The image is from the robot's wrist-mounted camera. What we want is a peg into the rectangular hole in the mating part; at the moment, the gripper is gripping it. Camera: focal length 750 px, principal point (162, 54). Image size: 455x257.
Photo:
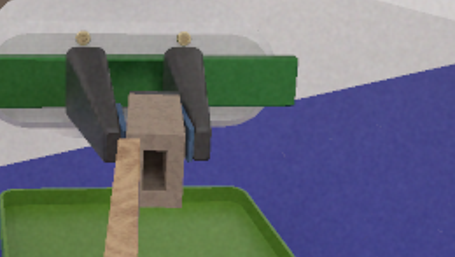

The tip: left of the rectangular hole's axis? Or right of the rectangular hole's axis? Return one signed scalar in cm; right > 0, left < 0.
-0.59
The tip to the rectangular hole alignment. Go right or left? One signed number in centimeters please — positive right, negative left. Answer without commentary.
0.59
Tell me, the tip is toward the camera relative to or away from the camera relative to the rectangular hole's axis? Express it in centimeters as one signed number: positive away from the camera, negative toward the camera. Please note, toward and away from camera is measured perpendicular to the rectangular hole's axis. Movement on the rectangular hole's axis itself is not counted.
-0.74
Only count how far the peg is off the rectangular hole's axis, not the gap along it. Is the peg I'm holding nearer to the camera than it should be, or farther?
It's nearer than it should be.
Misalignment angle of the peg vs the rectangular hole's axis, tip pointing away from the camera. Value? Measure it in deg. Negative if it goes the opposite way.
4
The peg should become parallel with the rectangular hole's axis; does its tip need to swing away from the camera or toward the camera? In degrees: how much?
4° toward
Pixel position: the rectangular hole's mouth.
(154, 171)
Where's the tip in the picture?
(129, 159)
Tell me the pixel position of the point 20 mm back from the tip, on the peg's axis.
(126, 191)
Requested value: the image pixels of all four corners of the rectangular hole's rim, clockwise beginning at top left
(143, 150), (166, 151), (165, 191), (142, 190)
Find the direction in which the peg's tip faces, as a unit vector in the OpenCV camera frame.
[-0.02, -0.18, 0.98]
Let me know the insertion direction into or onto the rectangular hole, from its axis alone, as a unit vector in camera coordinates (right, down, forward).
[-0.02, -0.25, 0.97]
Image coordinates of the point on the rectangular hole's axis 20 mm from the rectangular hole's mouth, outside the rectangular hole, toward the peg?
(155, 208)
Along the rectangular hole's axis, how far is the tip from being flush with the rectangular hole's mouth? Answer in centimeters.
1.07 cm
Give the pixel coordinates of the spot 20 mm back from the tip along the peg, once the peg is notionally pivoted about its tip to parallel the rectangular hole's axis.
(127, 198)
